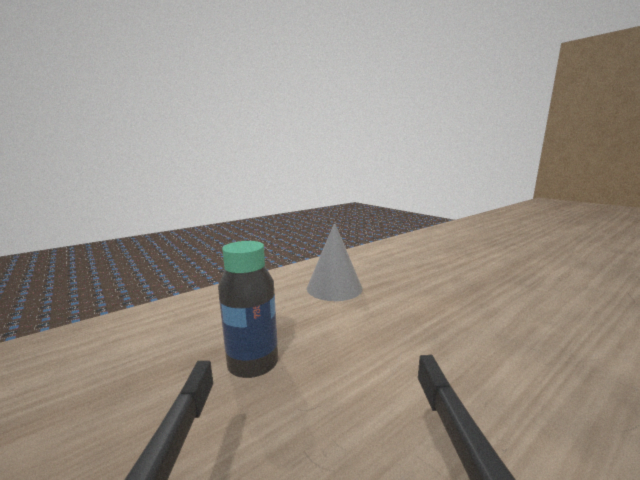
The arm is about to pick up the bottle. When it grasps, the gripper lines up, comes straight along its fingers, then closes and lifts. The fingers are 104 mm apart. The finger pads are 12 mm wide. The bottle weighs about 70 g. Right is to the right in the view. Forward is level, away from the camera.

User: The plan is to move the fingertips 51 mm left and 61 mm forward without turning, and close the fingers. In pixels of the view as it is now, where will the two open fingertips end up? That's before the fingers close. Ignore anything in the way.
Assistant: [168, 312] and [318, 309]

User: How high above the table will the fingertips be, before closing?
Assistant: 51 mm

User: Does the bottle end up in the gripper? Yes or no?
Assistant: No

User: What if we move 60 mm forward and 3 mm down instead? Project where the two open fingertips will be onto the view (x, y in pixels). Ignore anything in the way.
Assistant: [241, 315] and [391, 312]

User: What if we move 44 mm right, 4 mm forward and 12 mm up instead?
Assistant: [300, 345] and [503, 340]

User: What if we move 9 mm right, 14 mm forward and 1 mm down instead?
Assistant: [237, 356] and [426, 351]

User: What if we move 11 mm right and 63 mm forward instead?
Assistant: [258, 309] and [407, 306]

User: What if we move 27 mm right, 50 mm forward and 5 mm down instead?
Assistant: [279, 325] and [436, 322]

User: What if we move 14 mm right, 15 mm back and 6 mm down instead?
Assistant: [233, 406] and [457, 400]
